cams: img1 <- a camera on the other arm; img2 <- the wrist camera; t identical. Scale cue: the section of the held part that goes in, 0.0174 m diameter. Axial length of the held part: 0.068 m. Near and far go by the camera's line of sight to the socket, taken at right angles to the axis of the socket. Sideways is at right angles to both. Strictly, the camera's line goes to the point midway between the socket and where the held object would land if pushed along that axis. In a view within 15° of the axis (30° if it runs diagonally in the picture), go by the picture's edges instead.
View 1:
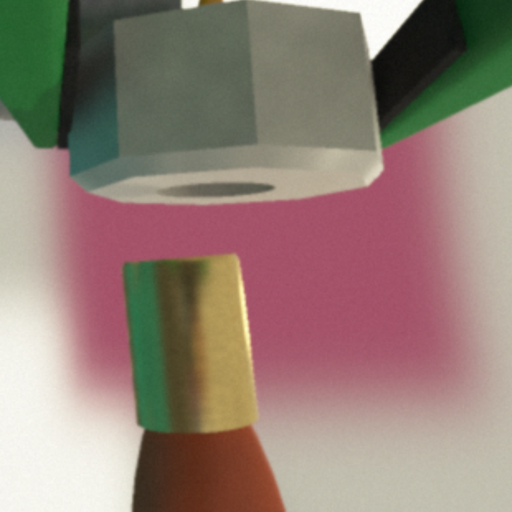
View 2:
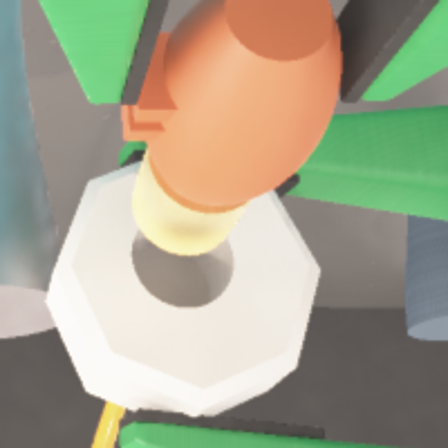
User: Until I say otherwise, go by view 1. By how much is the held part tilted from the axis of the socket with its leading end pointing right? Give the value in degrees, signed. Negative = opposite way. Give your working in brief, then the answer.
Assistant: Leading end at (178, 257)
30 mm back along its center line: (202, 471)
If it were straight, that would be at (190, 473)
The difference has a component of 12.0 px right
At about 7.19 px/mm, that's 12.0 / 7.19 = 1.7 mm
Its tail end leans asin(1.7 / 30) = 3° that way, so its leading end points left
=> -3
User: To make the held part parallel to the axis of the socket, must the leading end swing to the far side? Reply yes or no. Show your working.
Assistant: If it were straight, the held part would be seen about 88° from end-on
It's seen about 90° from end-on
Its tail end leans 90 - 88 = 2° to the far side, so its leading end points to the near side
=> yes
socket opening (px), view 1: (214, 190)
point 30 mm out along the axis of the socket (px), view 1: (228, 400)
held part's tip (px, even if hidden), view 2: (183, 204)
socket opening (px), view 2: (182, 257)
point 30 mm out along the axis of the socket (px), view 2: (220, 191)
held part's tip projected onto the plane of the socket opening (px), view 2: (173, 225)
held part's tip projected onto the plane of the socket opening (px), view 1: (175, 192)
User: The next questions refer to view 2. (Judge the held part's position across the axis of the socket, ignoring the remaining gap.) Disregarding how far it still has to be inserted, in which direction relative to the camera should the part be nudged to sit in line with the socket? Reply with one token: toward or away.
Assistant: toward
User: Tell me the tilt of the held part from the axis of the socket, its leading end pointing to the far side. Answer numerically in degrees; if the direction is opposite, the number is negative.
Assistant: +4
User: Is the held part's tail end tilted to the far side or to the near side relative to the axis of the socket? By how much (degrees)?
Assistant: near side, 4°
